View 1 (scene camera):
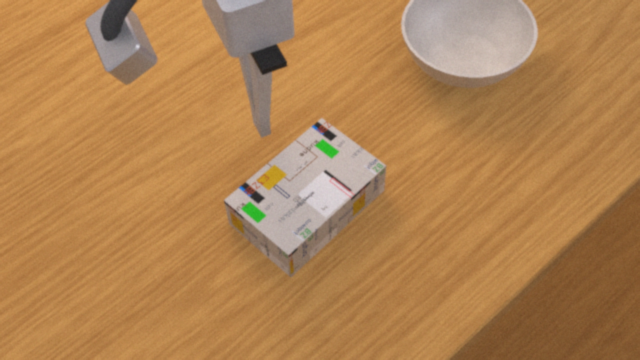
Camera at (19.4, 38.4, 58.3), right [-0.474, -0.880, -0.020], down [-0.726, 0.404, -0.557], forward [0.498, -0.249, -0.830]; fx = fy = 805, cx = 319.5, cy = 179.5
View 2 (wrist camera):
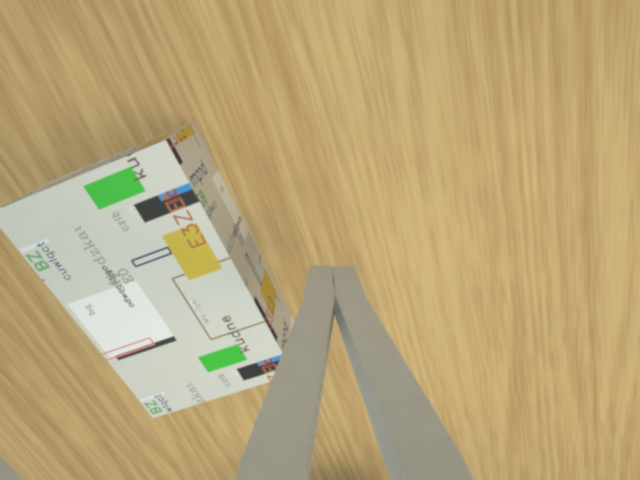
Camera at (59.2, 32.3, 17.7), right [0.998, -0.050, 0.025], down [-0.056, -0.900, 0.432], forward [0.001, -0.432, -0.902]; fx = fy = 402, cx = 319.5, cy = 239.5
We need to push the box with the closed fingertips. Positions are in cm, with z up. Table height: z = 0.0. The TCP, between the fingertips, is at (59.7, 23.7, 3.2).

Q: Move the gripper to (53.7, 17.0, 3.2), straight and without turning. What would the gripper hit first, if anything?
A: The box

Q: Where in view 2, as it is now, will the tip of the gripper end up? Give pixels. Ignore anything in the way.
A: (215, 399)
